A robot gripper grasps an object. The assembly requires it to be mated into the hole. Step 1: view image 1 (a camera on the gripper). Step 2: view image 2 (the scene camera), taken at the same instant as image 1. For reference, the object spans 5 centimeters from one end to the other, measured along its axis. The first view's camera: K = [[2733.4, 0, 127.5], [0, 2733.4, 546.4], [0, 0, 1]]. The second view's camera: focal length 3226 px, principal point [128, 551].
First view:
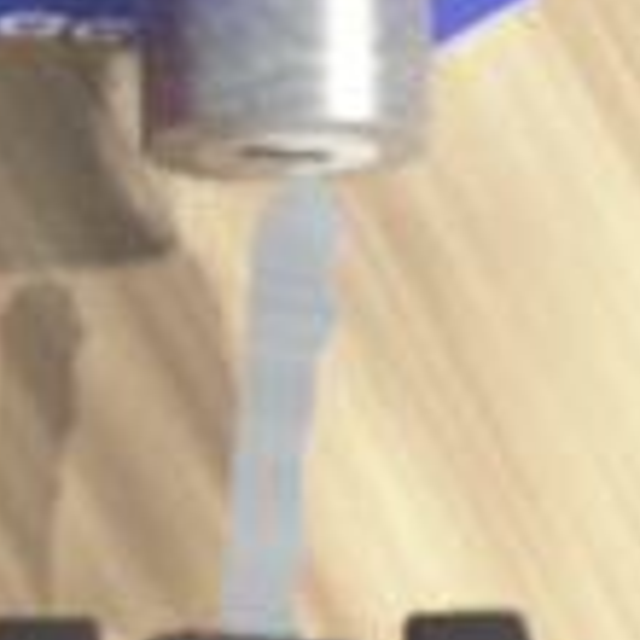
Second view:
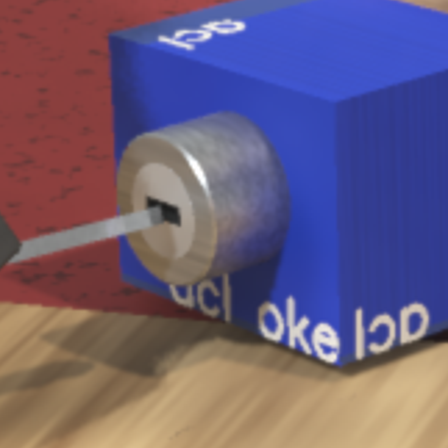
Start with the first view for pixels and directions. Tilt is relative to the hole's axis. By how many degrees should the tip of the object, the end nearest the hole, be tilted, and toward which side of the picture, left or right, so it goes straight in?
5.8° to the left

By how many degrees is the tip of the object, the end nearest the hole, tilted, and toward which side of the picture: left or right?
5.8° to the right

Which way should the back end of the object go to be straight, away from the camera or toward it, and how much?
Away from the camera, 2.1 degrees.

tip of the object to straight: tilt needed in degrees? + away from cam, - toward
-2.1°

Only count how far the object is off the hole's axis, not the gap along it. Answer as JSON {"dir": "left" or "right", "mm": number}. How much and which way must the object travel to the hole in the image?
{"dir": "left", "mm": 1.2}
